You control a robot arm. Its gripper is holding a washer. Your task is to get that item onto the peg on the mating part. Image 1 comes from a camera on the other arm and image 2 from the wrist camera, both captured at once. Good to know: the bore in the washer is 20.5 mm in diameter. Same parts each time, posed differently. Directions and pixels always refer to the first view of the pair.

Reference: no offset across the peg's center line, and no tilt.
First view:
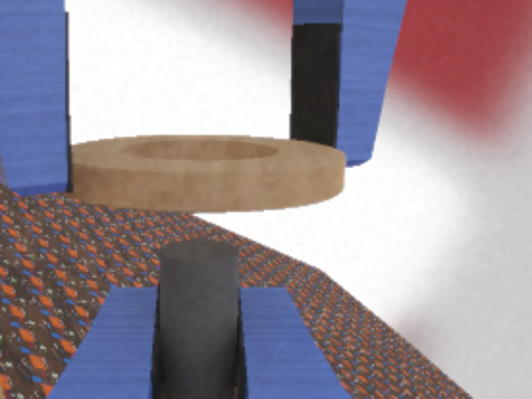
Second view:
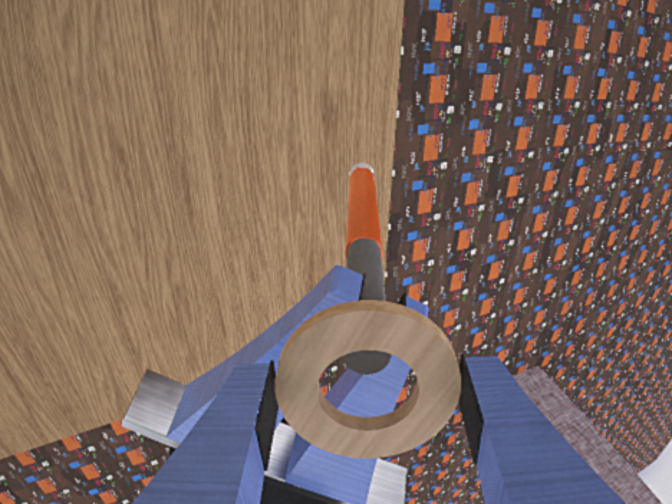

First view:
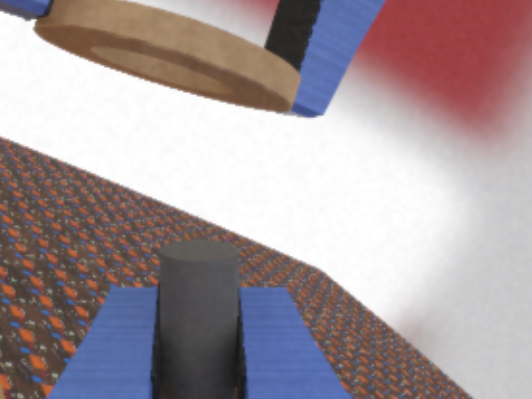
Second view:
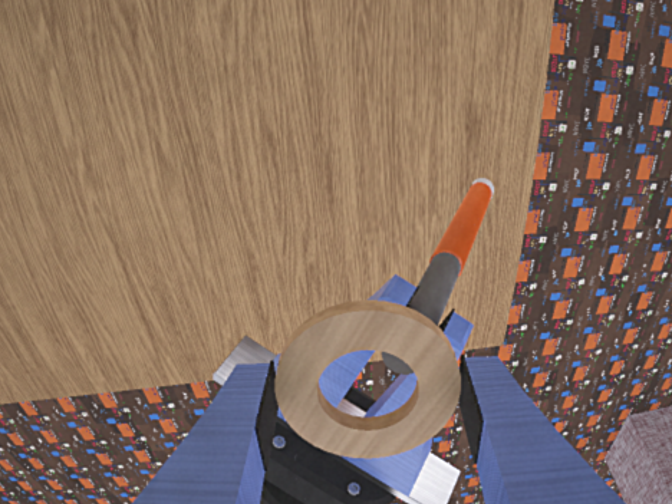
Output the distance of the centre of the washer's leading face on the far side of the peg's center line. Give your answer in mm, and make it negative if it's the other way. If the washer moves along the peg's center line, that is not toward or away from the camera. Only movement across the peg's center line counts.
8.2

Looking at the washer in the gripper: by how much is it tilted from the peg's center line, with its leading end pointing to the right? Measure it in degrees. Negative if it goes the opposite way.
-17.2
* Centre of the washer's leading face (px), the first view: [161, 70]
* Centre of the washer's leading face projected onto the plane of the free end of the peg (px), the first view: [162, 234]

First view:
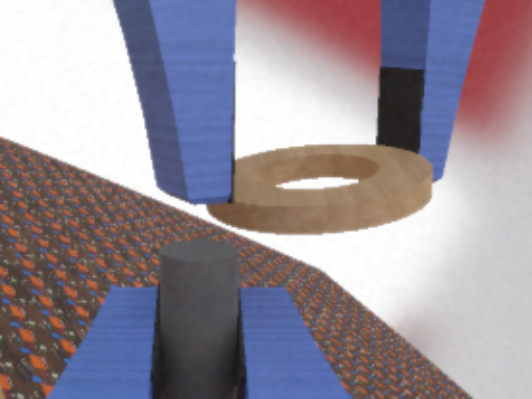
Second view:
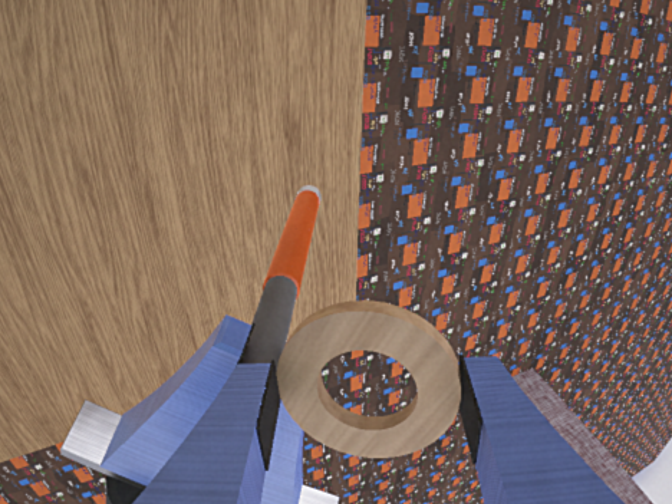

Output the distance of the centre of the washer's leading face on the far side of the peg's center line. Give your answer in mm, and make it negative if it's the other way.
23.3

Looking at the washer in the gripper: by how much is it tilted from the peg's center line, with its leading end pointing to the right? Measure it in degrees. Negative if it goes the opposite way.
7.2
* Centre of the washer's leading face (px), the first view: [319, 195]
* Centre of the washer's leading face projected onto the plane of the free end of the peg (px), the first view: [318, 215]
